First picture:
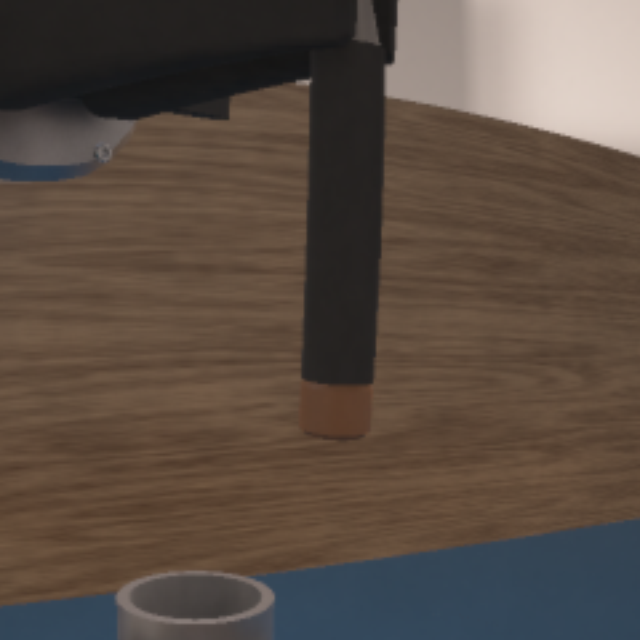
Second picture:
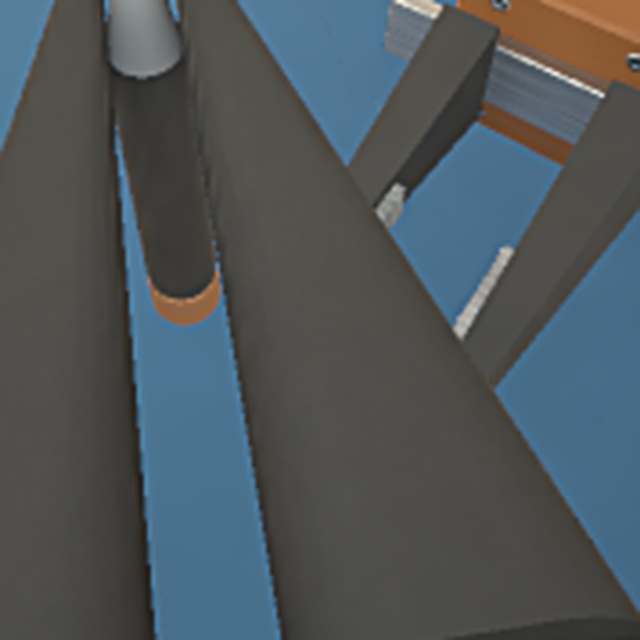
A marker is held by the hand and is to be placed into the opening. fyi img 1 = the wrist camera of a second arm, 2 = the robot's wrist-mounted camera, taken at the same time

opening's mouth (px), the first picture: (195, 595)
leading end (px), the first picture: (334, 433)
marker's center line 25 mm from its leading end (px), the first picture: (342, 282)
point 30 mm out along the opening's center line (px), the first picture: (195, 391)
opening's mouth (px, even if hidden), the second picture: (358, 338)
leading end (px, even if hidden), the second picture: (186, 293)
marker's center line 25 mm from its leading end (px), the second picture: (172, 211)
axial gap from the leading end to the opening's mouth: 22 mm
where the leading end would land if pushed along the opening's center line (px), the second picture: (203, 344)
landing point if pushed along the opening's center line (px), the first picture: (329, 559)

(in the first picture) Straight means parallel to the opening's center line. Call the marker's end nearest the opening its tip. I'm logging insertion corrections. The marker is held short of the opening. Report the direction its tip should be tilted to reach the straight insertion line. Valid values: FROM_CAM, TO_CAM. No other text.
TO_CAM

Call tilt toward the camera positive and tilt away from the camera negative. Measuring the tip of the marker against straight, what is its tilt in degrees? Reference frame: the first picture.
-6°

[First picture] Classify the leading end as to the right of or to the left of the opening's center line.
right

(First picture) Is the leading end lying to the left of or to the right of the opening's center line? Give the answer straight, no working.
right

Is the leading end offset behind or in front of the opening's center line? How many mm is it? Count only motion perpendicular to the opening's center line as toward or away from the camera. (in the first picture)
behind, 20 mm

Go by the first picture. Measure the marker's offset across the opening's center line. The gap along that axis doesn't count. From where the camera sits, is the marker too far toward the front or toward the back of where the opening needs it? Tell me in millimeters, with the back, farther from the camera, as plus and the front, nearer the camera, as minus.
+20 mm

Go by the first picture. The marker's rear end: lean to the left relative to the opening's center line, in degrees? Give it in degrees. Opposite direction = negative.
-1

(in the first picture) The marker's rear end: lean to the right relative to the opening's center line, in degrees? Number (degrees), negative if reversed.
1

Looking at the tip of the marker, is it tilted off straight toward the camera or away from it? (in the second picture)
Toward

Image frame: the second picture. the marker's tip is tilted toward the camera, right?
yes
